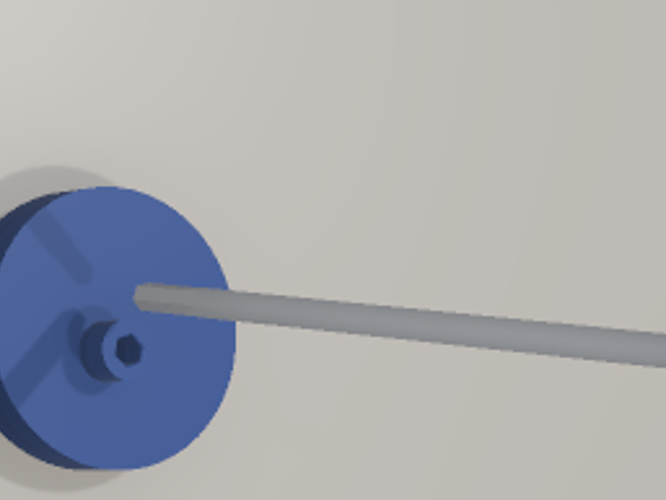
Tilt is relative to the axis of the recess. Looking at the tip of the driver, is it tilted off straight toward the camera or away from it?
Toward
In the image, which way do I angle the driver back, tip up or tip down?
Tip down
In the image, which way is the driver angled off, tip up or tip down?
Tip up
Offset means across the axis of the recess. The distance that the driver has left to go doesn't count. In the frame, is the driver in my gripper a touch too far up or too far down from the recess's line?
up
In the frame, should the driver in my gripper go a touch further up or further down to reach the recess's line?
down
